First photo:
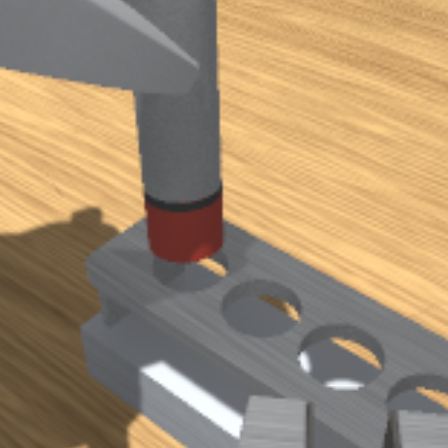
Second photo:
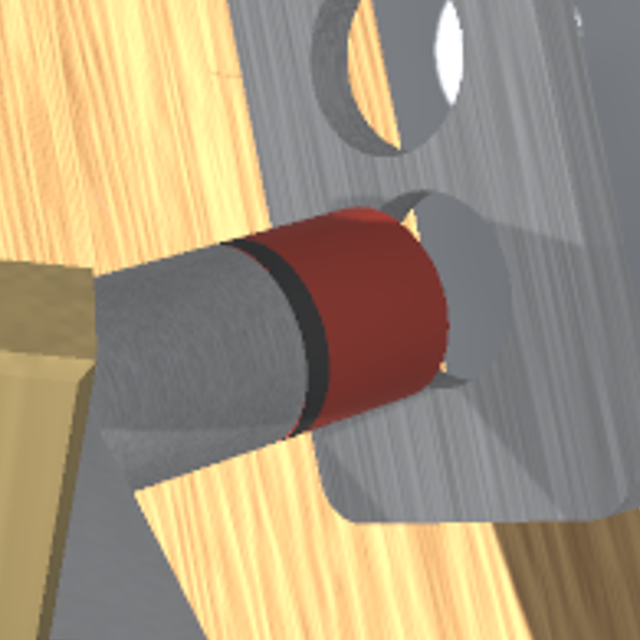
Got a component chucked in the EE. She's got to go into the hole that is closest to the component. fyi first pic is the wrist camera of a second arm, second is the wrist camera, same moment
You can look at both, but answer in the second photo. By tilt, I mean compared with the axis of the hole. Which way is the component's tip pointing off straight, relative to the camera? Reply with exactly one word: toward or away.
toward

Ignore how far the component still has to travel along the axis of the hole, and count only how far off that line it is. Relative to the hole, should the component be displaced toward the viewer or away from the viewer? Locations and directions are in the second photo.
Away from the viewer

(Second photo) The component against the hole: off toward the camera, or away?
toward the camera

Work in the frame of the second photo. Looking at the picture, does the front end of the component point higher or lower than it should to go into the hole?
higher

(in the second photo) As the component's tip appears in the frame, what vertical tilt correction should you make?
Tip tilted down
